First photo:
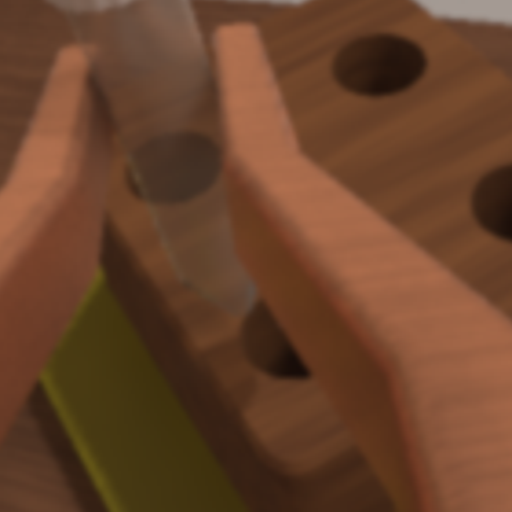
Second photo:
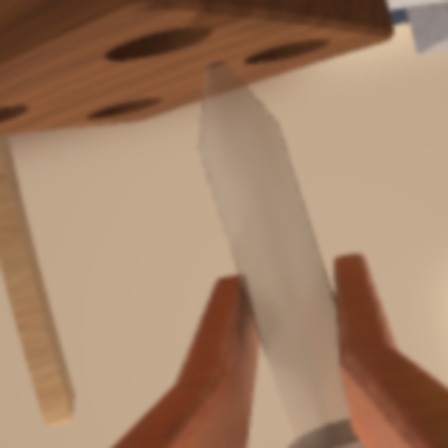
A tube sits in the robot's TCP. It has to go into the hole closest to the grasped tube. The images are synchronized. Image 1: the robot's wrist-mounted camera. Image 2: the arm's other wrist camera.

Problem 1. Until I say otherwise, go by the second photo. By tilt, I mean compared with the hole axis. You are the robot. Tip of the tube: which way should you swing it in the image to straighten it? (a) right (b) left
a
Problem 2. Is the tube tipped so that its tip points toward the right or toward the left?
Its tip points toward the left.
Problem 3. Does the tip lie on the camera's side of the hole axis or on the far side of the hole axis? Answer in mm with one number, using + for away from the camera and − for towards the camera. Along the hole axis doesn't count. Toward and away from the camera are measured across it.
1
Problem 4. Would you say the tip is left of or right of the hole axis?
Right
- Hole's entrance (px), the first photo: [297, 330]
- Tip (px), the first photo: [240, 307]
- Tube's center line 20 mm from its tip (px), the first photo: [199, 197]
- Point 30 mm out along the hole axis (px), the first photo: [263, 159]
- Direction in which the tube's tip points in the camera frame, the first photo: [0.24, 0.71, 0.67]
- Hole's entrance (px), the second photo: [159, 44]
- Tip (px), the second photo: [215, 64]
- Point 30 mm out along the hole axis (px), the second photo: [212, 265]
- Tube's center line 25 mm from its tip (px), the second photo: [273, 244]
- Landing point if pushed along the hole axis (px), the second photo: [208, 33]
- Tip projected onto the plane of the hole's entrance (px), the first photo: [245, 328]
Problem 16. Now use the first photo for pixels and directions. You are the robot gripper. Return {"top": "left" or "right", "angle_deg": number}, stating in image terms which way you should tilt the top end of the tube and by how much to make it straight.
{"top": "right", "angle_deg": 4}
